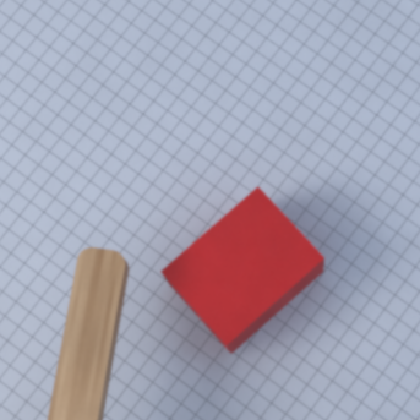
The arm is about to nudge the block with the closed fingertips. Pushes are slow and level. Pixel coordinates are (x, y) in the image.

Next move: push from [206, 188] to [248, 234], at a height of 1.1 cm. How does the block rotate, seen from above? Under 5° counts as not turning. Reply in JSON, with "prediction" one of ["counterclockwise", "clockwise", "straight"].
{"prediction": "clockwise"}
